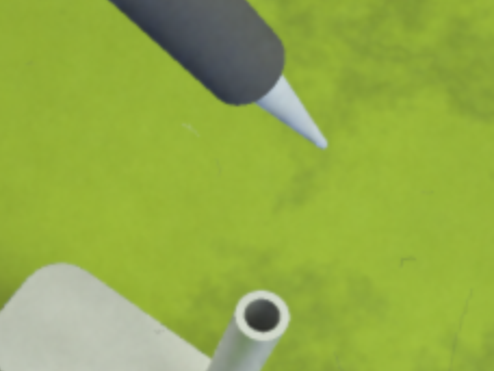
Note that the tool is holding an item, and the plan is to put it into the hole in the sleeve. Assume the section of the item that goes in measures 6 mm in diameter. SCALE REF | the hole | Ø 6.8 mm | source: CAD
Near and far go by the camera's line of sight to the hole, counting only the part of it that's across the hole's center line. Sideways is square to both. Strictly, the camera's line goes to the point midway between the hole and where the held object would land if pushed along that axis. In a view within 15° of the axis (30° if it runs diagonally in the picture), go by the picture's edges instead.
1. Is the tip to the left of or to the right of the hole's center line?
left

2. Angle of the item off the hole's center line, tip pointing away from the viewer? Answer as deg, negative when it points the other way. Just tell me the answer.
23

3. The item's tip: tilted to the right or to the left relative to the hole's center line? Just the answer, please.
right

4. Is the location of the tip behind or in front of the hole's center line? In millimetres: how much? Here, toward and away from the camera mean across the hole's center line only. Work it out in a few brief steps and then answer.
Tip at [323, 144], hole at [262, 315]
Gap along the axis ≈ 45.1 mm
Pushed straight in, it lands at [262, 268]
Its miss has a component of 42.1 px away from the viewer
Scale that way ≈ 4.94 px/mm
Offset = 42.1 / 4.94 = 8.5 mm
Answer: 8.5 mm behind

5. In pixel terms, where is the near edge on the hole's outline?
[254, 330]

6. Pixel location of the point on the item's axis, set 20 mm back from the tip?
[277, 98]

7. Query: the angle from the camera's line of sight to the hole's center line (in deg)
25
